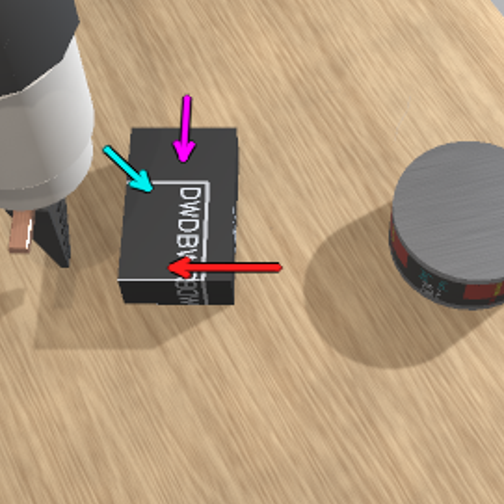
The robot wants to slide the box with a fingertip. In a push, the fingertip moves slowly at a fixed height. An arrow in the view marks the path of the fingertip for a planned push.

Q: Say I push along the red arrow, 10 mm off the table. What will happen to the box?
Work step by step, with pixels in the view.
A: The push goes from (278, 267) to (172, 267).
In the view, it goes mostly left.
The center of mass is at (181, 214). Projected to the push's height, it's at (182, 218).
The push's line passes below the center of mass.
Pushing left, below the center of mass, turns it clockwise.
Answer: It slides, and turns clockwise by about 30° (seen from above).
